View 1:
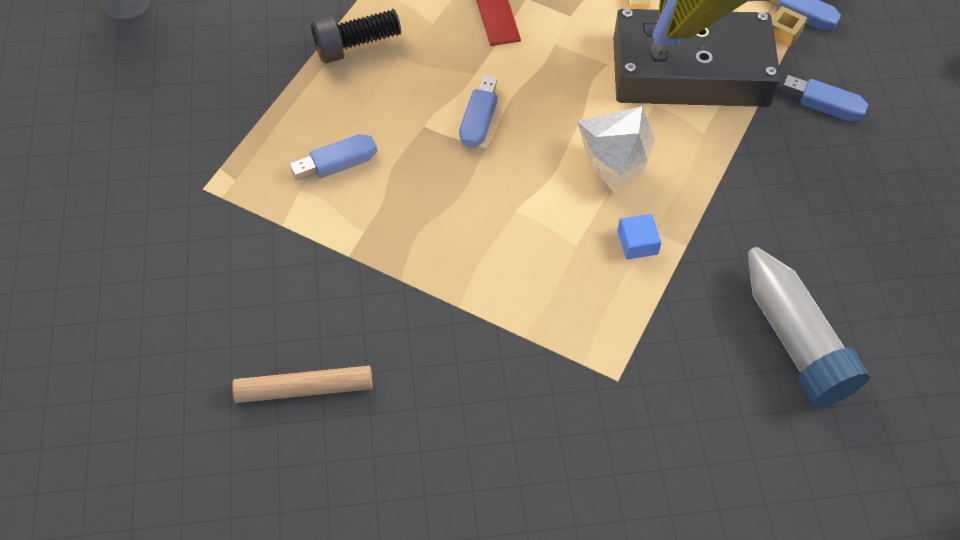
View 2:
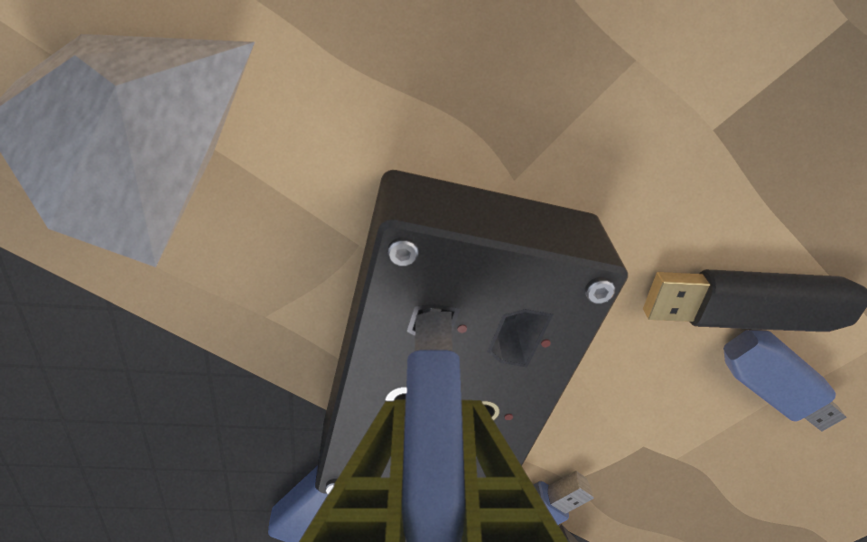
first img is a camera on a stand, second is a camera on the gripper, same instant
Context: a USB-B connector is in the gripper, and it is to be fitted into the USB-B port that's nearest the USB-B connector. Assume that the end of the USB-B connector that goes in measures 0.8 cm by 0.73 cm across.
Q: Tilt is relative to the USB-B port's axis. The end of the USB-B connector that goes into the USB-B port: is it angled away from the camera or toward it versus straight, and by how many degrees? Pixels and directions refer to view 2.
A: Toward the camera, 10°

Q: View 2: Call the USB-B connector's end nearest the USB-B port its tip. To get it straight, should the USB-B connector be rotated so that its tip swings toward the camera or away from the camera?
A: Away from the camera

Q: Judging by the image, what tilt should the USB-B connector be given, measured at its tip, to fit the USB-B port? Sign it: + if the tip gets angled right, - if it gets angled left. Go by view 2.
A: -3°

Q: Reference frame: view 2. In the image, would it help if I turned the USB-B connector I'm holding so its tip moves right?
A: No

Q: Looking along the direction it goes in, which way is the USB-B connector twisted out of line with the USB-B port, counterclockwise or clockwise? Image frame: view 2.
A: It's twisted 15° counterclockwise out of line.

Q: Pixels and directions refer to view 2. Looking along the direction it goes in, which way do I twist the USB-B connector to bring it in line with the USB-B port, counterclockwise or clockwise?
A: Twist it 15° clockwise.
